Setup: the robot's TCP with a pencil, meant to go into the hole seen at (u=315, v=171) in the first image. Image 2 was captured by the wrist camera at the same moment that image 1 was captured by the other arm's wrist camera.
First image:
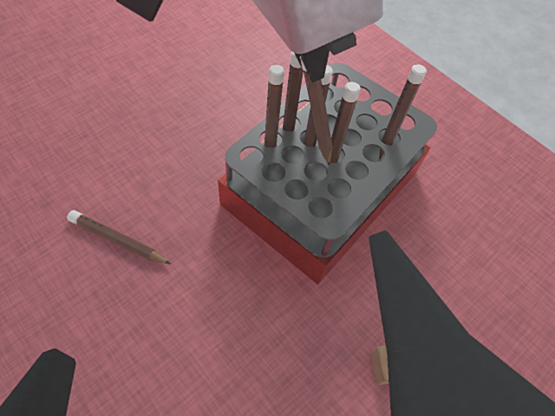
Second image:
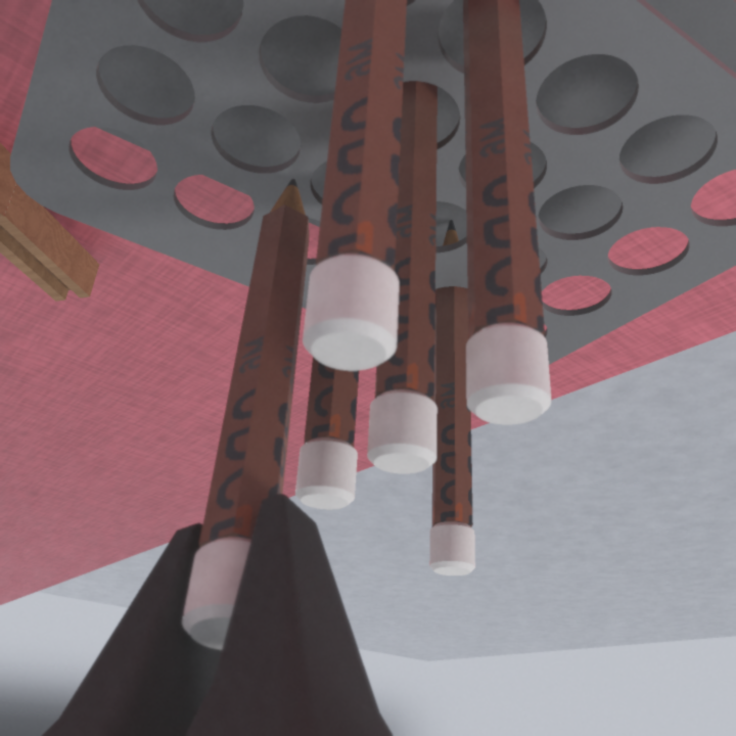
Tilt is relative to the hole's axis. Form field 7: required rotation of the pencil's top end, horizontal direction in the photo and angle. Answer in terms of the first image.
Right, 17°
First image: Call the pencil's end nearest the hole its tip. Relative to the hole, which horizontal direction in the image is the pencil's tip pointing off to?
Right
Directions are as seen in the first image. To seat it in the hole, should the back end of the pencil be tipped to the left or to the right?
right
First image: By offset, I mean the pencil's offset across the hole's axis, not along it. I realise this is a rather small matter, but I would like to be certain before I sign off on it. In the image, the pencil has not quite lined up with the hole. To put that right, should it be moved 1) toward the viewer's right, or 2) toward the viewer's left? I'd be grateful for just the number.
2
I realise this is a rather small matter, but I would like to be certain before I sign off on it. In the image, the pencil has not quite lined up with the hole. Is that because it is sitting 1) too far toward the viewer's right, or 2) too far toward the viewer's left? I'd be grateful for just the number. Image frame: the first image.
1
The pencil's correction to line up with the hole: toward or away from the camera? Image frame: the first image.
Toward
